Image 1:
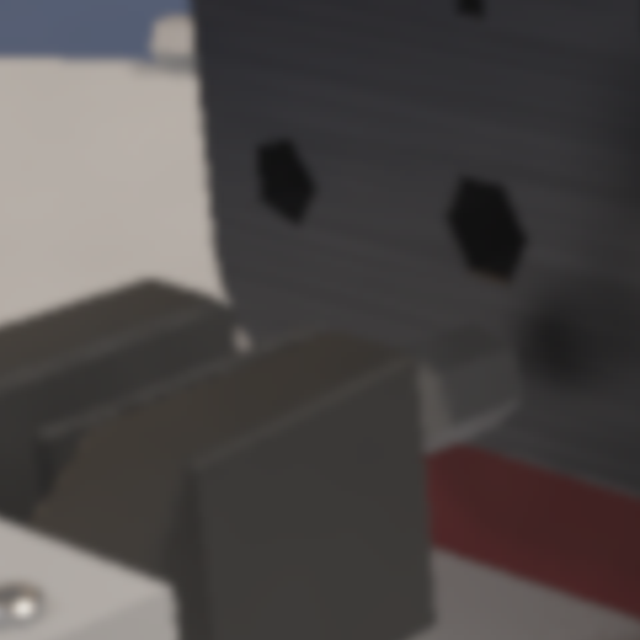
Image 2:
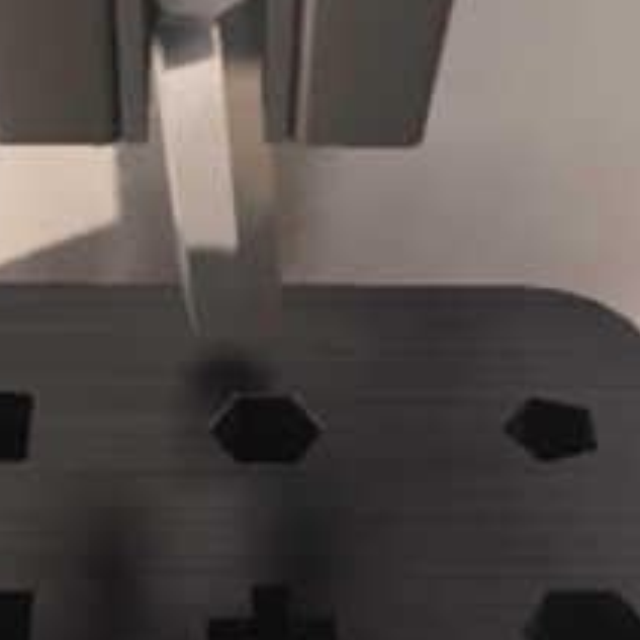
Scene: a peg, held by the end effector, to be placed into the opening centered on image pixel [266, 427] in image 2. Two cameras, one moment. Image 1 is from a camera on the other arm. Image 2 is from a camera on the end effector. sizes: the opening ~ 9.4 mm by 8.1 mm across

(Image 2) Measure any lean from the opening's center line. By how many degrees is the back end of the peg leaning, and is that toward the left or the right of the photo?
5°, toward the left.
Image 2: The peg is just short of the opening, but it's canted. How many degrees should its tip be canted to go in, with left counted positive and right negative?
+5°
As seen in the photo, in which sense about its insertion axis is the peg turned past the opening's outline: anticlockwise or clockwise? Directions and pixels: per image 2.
clockwise
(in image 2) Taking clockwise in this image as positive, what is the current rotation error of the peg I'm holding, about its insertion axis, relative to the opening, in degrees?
+16°
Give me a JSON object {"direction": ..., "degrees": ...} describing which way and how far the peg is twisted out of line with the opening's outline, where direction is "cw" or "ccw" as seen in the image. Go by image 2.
{"direction": "cw", "degrees": 16}
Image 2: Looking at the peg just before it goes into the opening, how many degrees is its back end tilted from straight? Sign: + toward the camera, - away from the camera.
+5°
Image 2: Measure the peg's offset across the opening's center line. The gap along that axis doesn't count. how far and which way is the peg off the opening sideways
3.1 mm left
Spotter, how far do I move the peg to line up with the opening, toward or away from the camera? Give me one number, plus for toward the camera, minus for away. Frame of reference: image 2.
+10.6 mm
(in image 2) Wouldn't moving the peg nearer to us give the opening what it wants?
Yes
